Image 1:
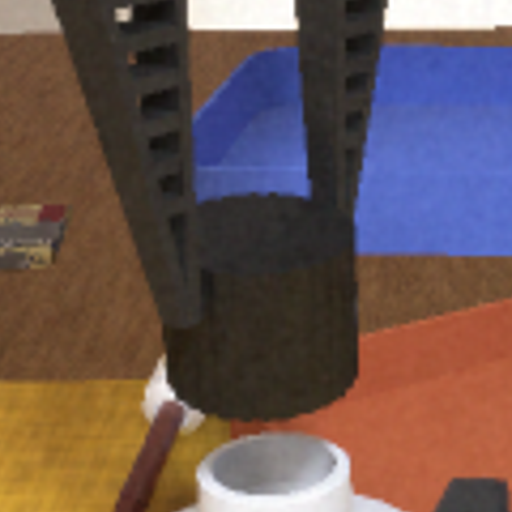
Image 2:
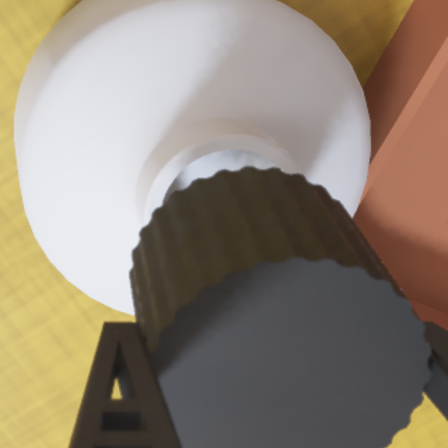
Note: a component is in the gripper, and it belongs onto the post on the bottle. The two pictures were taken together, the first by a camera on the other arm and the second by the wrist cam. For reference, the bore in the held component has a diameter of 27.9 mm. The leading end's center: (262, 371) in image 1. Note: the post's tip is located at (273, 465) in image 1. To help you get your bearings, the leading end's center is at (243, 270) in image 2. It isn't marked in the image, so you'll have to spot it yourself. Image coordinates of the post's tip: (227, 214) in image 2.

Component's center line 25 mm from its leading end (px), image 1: (256, 235)
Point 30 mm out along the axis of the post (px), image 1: (265, 304)
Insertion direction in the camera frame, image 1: [0.01, 0.93, 0.36]
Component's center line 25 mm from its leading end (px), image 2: (285, 375)
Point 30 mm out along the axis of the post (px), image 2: (287, 299)
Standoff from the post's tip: 1.89 cm
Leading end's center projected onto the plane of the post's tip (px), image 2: (211, 220)
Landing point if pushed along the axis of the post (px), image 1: (268, 472)

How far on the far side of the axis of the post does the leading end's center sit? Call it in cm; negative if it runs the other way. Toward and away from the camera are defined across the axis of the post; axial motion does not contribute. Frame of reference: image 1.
-0.26

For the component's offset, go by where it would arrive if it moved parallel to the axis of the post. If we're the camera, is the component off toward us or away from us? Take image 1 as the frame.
toward us

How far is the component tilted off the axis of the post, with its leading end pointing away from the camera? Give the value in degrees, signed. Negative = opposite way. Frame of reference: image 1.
6

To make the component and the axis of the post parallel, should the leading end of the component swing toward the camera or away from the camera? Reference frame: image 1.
Toward

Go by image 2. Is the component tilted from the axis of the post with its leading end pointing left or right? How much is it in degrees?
Right, 4°

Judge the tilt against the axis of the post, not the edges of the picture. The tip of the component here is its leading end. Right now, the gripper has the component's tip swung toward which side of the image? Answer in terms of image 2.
Right
